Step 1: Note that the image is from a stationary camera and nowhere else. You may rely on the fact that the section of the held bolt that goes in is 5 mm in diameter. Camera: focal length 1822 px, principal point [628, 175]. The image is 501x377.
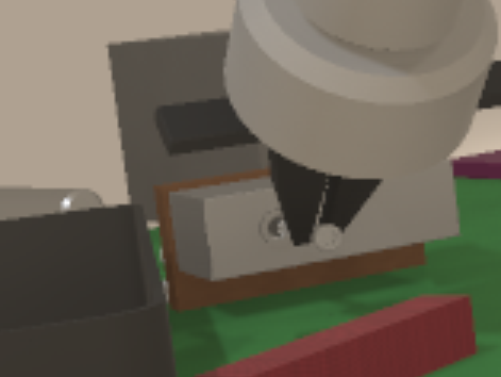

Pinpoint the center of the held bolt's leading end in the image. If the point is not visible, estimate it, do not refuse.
[285, 227]

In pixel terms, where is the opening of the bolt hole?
[278, 227]

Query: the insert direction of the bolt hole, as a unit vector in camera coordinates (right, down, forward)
[-0.50, -0.05, 0.86]

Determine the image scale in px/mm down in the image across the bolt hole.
3.3

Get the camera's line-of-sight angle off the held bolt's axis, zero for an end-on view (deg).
21

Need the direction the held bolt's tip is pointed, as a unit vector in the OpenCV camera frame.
[-0.52, -0.06, 0.85]

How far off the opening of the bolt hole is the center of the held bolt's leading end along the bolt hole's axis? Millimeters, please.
Hard to tell at this size: roughly 0 to 43 mm. A closer look would settle it.

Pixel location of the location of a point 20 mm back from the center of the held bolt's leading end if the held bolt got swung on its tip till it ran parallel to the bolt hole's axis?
[308, 232]

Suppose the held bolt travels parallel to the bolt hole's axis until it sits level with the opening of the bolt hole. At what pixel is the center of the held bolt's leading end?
[281, 226]

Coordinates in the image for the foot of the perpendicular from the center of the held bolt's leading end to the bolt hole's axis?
[282, 228]

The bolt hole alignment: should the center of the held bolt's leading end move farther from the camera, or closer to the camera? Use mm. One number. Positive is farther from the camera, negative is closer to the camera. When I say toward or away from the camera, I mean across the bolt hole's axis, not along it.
-0.8
